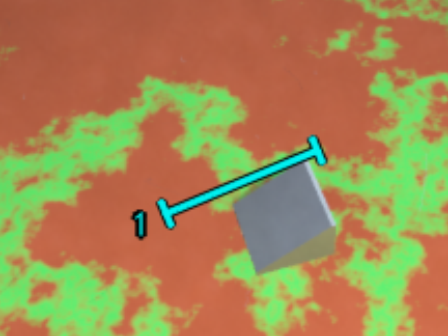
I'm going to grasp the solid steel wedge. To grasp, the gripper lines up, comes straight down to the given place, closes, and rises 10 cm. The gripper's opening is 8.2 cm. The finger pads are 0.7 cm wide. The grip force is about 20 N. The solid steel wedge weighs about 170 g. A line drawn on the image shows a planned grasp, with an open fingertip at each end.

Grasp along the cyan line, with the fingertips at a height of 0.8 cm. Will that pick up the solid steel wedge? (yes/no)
no
